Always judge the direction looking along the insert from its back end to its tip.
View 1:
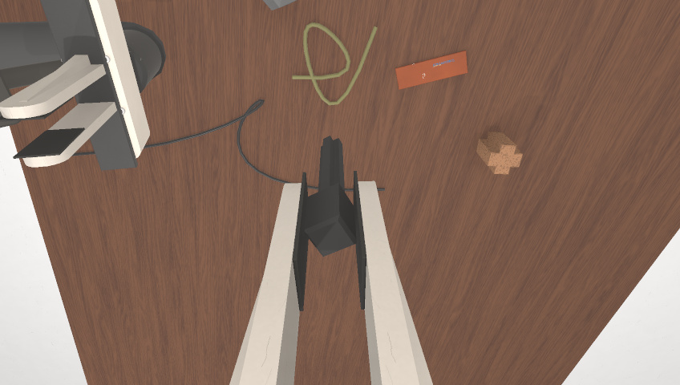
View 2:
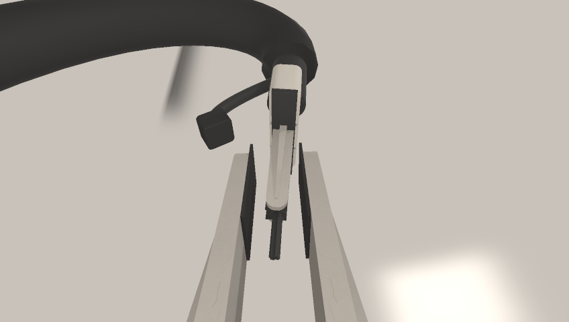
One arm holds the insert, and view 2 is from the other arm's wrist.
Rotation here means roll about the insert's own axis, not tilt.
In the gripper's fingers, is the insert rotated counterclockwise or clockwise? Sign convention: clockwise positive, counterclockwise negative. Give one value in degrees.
-27.0
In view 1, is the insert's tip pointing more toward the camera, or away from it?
Away
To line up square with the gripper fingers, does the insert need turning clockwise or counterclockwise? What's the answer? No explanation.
Clockwise
